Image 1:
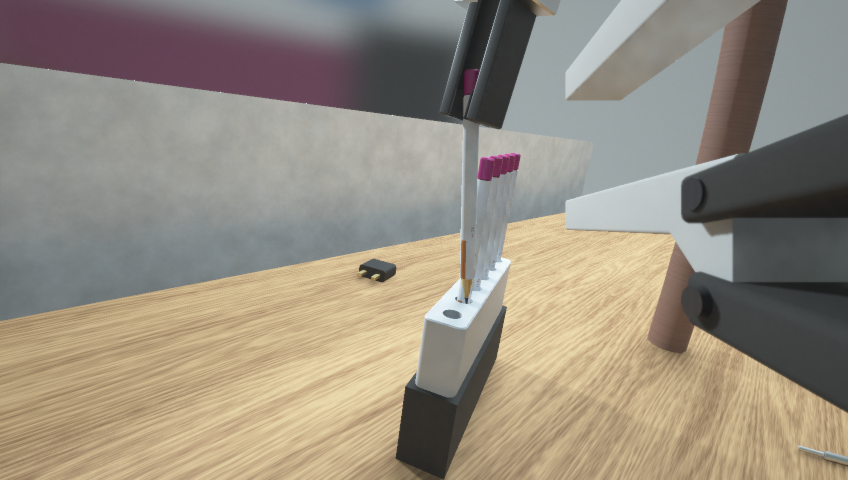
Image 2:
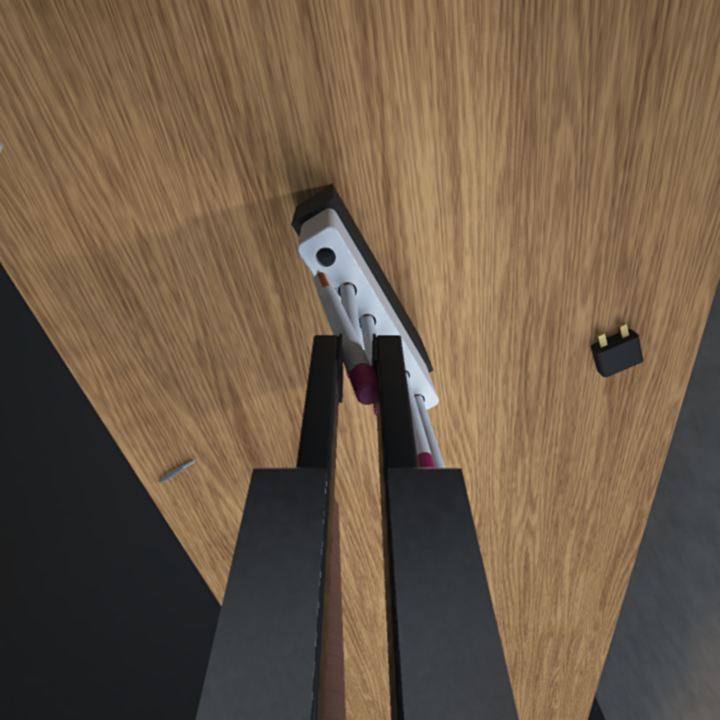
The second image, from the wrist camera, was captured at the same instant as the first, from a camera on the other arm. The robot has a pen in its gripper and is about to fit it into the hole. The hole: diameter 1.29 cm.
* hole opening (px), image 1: (452, 314)
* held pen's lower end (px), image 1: (466, 303)
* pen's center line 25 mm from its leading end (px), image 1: (467, 266)
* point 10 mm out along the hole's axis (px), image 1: (454, 300)
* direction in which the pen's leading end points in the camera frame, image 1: [0.00, 0.98, 0.20]
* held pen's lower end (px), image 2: (317, 271)
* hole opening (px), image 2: (325, 257)
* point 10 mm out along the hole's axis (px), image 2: (325, 262)
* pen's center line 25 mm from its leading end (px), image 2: (323, 284)
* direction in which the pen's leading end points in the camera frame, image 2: [-0.21, -0.48, 0.85]
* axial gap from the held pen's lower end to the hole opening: 0.0088 m
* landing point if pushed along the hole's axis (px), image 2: (317, 266)
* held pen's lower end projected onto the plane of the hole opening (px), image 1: (464, 315)

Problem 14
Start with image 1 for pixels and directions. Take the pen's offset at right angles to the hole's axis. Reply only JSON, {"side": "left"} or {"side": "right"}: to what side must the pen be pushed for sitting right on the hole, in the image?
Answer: {"side": "left"}

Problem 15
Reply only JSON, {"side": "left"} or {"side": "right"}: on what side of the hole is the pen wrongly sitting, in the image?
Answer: {"side": "right"}

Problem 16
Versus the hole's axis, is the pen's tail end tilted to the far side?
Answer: yes

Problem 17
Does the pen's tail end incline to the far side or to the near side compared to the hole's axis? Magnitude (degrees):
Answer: 4° to the far side

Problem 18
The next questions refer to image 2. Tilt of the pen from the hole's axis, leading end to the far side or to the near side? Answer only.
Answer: far side

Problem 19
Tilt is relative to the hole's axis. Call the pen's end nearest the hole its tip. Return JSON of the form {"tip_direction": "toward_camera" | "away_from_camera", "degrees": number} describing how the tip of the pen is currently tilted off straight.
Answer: {"tip_direction": "away_from_camera", "degrees": 3}
